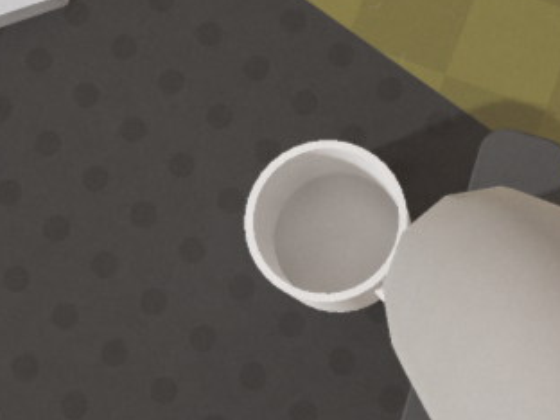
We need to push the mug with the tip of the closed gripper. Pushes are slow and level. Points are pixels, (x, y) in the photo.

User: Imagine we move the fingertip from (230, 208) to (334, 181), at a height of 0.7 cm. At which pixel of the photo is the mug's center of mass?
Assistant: (343, 240)

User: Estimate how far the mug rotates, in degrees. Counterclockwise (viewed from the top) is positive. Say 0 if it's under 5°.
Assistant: -30
